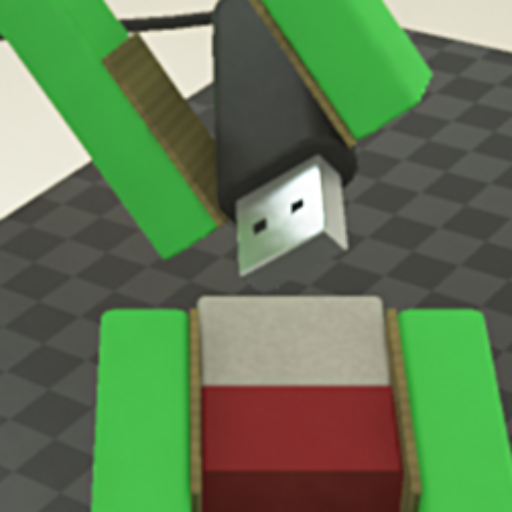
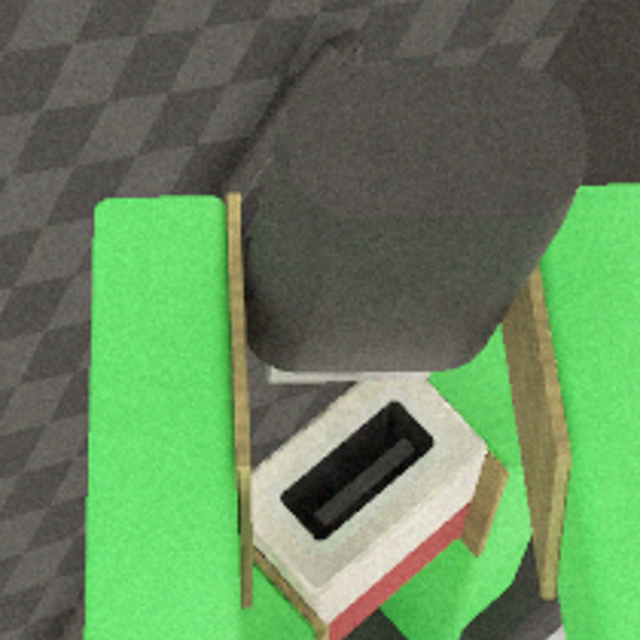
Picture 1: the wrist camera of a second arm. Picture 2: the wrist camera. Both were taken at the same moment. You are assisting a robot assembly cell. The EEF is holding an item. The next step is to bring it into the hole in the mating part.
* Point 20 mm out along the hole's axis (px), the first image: [279, 212]

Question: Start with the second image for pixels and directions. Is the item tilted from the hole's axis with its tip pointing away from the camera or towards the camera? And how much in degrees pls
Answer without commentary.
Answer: Away, 5°
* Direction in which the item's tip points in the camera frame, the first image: [0.01, 0.76, -0.65]
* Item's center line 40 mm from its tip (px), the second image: [419, 181]
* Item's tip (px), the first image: [293, 263]
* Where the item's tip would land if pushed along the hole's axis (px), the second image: [338, 420]
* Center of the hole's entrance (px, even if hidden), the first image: [287, 333]

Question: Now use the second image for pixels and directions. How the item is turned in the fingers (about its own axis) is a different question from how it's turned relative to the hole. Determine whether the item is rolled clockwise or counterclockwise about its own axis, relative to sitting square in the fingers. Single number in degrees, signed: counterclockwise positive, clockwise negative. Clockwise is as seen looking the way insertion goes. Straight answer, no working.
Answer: 0
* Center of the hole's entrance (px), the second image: [358, 470]

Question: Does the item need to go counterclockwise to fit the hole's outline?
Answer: Yes
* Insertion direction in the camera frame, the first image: [0.00, 0.68, -0.73]
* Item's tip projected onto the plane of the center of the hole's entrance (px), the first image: [300, 361]
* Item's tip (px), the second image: [346, 352]
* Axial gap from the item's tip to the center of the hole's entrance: 15.9 mm
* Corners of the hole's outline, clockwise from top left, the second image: [276, 497], [395, 397], [438, 443], [319, 544]

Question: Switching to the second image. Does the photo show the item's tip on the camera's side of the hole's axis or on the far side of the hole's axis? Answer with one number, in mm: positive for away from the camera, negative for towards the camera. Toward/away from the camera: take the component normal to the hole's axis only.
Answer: +3.8
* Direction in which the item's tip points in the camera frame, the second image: [-0.08, 0.32, 0.94]
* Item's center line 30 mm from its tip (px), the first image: [279, 85]
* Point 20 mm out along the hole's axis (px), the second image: [370, 387]

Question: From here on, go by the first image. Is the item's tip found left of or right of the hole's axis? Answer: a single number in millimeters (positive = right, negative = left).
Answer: +1.2

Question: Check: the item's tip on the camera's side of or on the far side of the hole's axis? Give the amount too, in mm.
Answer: Far side, 4.2 mm

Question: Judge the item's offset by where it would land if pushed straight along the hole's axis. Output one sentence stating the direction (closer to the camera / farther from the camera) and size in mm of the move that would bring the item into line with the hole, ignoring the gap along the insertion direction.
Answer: Move it 4.2 mm closer to the camera.

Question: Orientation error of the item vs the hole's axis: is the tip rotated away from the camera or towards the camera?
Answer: Away

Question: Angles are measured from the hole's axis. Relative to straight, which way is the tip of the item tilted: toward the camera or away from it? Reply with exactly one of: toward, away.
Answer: away
